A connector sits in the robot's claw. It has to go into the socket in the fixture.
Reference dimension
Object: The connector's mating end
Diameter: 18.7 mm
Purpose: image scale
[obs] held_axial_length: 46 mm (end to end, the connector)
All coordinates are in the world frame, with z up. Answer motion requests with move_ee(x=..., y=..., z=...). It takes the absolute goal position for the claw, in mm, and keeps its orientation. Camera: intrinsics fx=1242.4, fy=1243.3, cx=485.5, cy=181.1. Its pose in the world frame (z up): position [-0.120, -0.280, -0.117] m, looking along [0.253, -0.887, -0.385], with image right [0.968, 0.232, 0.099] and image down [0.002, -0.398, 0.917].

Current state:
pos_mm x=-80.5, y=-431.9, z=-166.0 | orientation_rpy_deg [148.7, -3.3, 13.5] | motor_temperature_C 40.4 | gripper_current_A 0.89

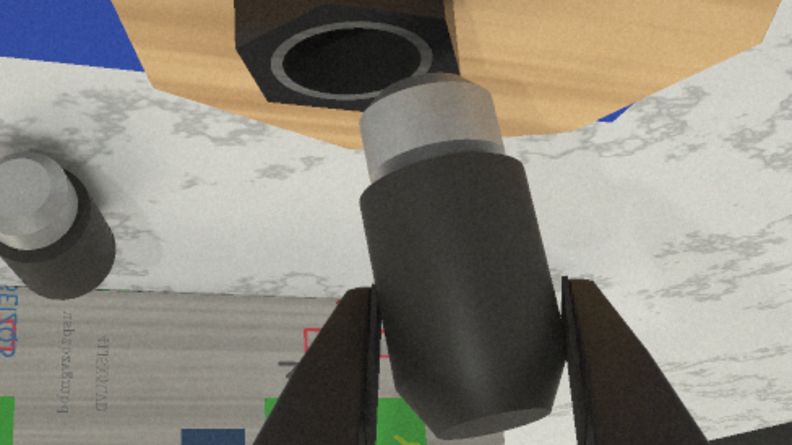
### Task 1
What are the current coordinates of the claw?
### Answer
x=-80.5, y=-431.9, z=-166.0
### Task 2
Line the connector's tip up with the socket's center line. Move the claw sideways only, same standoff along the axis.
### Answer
move_ee(x=-90.0, y=-431.8, z=-166.0)
